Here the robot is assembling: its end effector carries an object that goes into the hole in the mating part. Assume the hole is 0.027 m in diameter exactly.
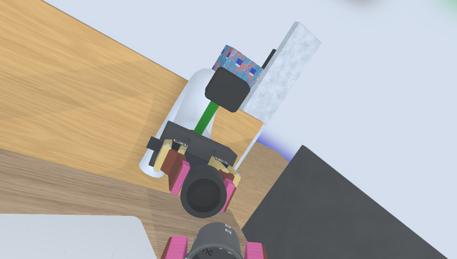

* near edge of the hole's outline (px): [202, 178]
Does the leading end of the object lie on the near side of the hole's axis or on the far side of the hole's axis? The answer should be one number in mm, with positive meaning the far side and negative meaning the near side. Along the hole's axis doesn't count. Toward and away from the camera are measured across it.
+4
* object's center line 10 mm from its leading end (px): [215, 254]
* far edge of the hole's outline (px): [204, 212]
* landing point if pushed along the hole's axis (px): [211, 199]
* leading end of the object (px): [216, 244]
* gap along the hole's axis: 68 mm
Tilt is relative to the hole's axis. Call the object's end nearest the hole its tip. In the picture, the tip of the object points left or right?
right
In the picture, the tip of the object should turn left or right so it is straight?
left
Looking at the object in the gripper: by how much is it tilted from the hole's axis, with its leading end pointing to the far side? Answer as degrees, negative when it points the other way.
+4
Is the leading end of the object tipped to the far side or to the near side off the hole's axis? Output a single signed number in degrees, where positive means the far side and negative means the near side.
+4
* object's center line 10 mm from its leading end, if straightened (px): [217, 255]
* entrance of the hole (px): [203, 195]
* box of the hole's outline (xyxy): [186, 178, 221, 212]
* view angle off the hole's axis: 19°
